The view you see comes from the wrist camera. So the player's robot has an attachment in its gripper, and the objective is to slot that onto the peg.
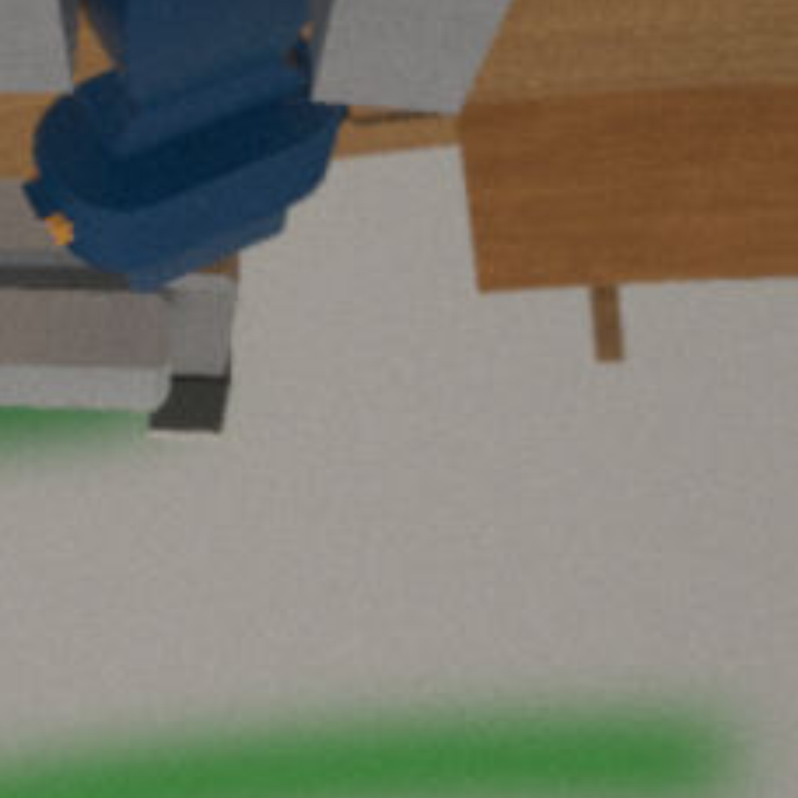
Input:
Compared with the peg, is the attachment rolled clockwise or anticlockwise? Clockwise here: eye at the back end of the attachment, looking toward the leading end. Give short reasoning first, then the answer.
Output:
Across its leading end, its midline runs from [112, 251] to [260, 186]
Matched to the peg, that would run from [103, 215] to [270, 221]
So it's rolled about 29° anticlockwise
Final answer: Anticlockwise
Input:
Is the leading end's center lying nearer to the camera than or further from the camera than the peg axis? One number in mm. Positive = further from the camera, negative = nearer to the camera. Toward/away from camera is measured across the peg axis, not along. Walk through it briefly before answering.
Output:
Leading end at [187, 217], peg at [194, 263]
Gap along the axis ≈ 21.4 mm
Pushed straight on, it lands at [184, 285]
Its miss has a component of 22.3 px nearer to the camera
Scale that way ≈ 6.82 px/mm
Offset = 22.3 / 6.82 = 3.3 mm
Final answer: -3.3
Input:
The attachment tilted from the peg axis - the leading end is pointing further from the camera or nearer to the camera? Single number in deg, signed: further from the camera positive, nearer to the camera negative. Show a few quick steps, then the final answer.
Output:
If it were straight, the attachment would be seen about 25° from end-on
It's seen about 25° from end-on
Its back end leans 25 - 25 = 0°
Final answer: 0
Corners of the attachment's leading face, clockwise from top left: [87, 206], [234, 142], [287, 231], [137, 298]
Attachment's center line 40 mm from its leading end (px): [193, 20]
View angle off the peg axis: 23°
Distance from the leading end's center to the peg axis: 3.5 mm
